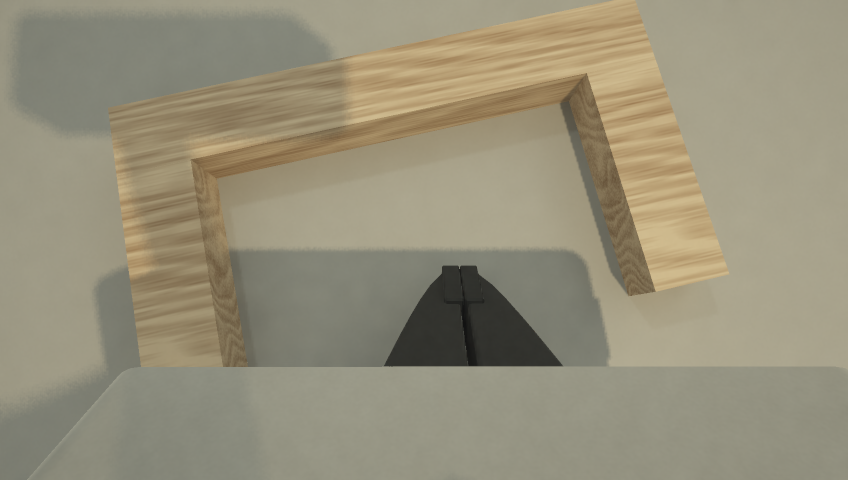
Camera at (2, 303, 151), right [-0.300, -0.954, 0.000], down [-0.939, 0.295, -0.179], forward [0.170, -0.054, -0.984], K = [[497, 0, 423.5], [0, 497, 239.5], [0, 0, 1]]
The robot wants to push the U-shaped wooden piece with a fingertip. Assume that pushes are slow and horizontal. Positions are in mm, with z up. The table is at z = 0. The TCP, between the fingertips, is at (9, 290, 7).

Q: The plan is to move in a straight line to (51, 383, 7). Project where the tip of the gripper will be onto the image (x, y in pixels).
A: (110, 251)

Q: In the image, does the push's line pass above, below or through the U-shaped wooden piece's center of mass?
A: Below it

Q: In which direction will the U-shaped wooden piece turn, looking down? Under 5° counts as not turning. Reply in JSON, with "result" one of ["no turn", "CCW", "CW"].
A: {"result": "CW"}
